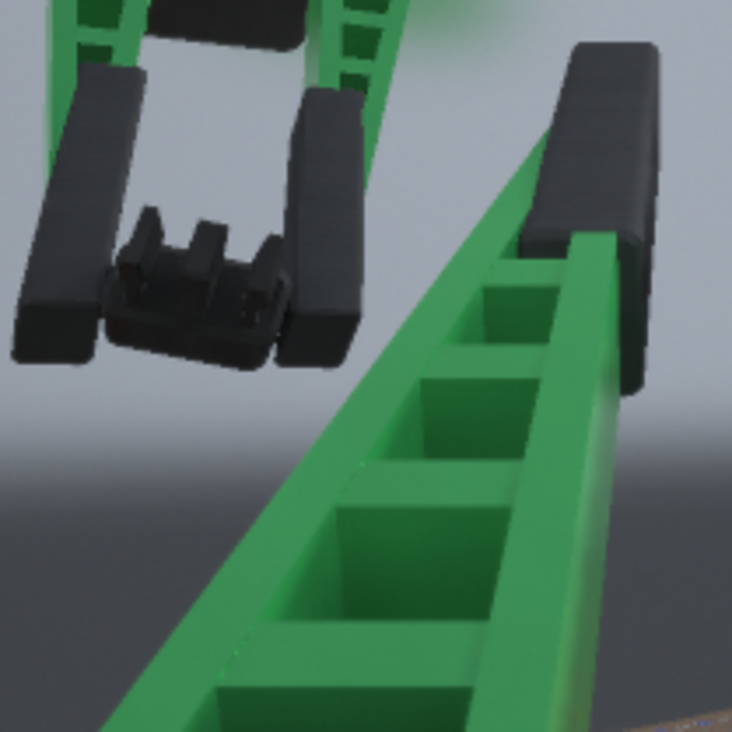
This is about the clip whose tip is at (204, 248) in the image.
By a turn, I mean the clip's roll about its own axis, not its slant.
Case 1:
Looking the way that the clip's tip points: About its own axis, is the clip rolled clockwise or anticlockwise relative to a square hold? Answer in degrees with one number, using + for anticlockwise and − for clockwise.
11
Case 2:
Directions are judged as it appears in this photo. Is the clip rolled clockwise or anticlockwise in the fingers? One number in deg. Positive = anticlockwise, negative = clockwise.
-11
